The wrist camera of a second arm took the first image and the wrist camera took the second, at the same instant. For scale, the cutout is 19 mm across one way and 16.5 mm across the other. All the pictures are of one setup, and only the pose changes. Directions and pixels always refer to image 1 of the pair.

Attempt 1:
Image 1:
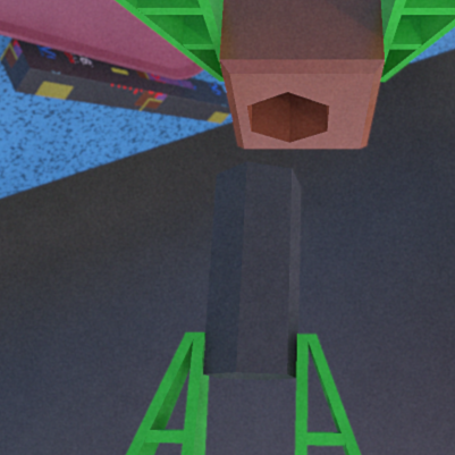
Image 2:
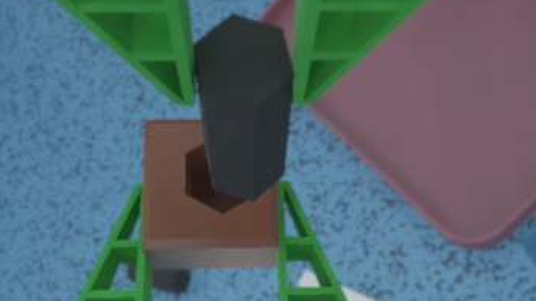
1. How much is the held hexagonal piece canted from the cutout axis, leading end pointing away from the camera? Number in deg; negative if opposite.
-2
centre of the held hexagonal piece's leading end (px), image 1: [259, 180]
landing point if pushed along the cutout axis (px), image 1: [262, 104]
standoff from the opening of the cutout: 16.9 mm

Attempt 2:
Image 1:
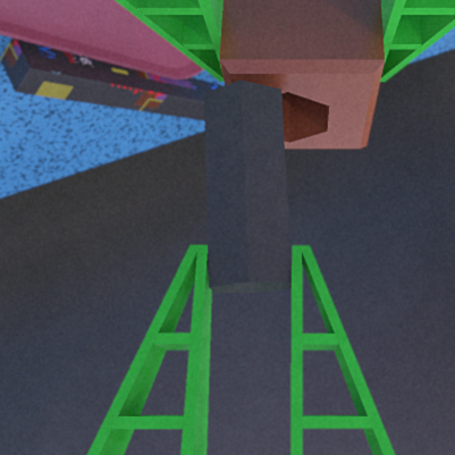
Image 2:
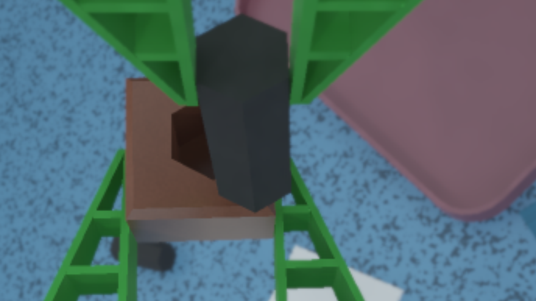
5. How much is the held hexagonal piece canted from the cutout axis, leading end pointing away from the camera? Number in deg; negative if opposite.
-9
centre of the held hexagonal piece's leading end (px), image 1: [244, 100]
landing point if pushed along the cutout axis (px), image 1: [244, 91]
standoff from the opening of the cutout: 2.1 mm

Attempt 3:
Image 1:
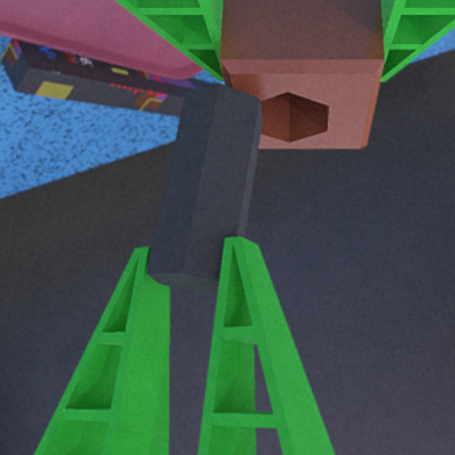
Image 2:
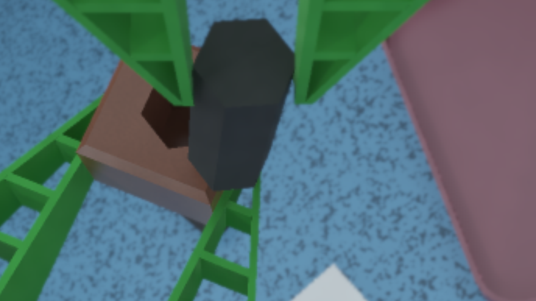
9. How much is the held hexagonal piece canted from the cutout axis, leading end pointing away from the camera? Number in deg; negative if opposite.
-4
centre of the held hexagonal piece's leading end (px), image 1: [225, 106]
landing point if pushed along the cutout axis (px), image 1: [226, 100]
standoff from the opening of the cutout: 1.3 mm

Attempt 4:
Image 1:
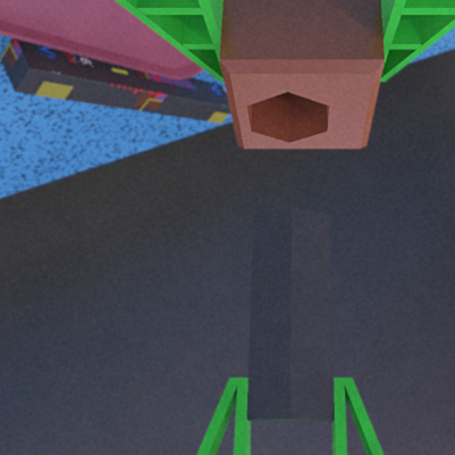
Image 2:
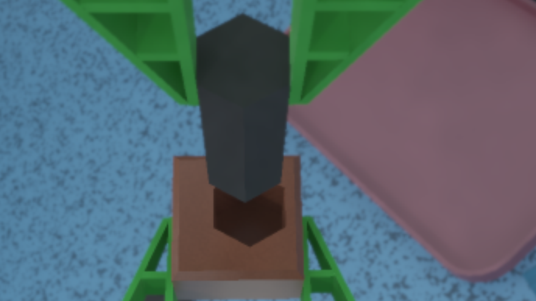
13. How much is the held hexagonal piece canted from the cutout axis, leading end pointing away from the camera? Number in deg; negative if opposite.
0
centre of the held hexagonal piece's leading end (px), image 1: [292, 223]
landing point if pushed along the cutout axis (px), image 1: [293, 117]
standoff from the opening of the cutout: 23.8 mm
